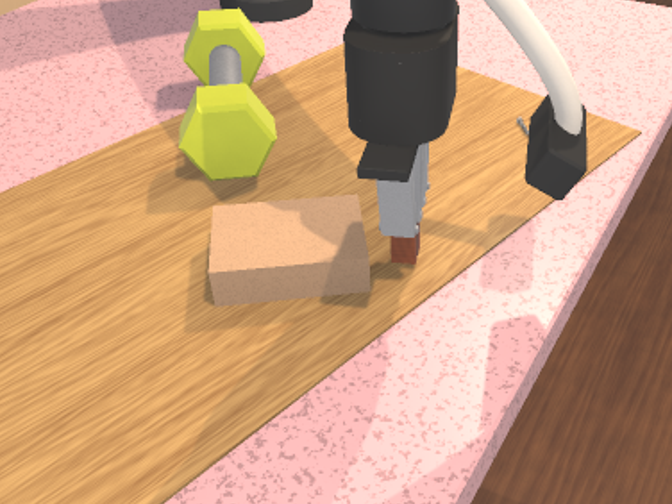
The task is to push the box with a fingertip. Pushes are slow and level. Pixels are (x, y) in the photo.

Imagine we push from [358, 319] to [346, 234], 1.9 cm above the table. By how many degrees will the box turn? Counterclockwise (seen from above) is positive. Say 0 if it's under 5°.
35

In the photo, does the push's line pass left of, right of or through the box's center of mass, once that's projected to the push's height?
Right of it

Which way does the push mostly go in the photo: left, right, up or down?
up
